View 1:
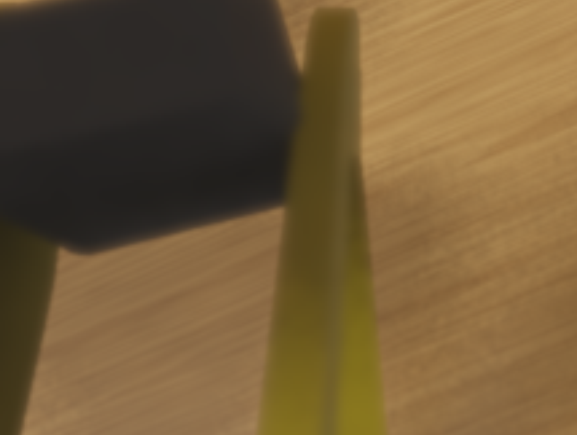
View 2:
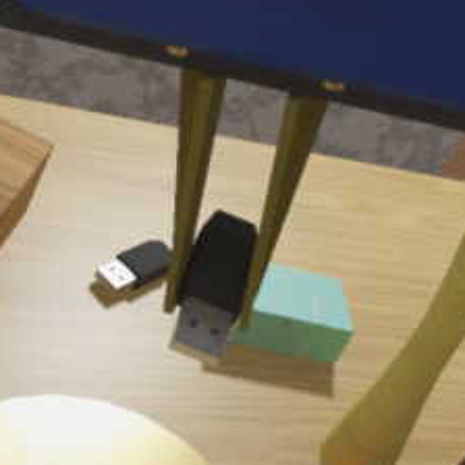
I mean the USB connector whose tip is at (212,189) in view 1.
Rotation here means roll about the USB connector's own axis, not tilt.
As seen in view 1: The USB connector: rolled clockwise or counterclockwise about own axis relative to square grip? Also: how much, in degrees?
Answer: counterclockwise, 15°
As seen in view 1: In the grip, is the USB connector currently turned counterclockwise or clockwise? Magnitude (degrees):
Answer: counterclockwise, 15°
